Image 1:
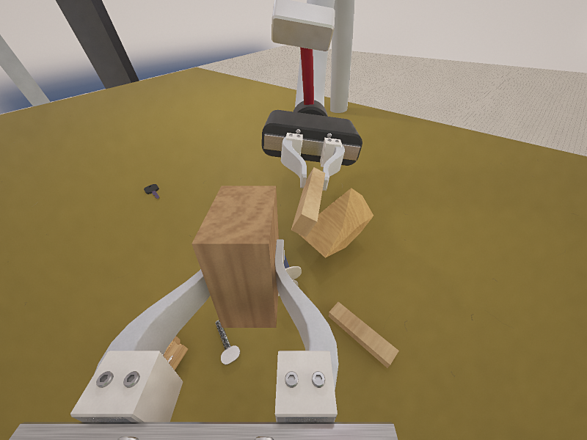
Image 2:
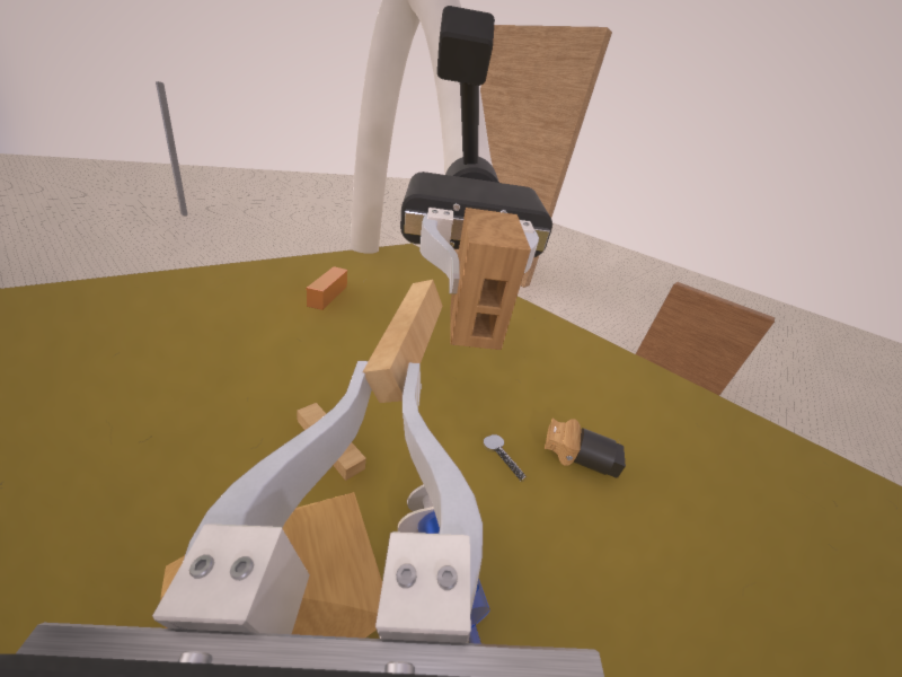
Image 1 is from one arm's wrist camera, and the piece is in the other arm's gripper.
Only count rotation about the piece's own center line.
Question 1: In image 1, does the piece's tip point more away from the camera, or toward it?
toward

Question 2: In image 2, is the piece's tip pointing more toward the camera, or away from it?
away

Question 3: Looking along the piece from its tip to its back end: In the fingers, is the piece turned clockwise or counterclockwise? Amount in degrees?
18° clockwise
